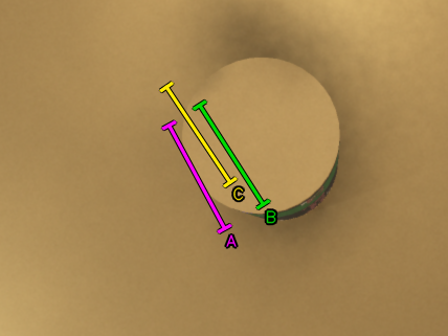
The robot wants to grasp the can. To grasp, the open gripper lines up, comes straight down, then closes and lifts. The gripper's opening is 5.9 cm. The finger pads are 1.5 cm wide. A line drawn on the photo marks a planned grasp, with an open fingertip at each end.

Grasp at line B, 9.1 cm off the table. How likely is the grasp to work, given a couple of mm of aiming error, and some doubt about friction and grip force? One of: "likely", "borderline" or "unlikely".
unlikely
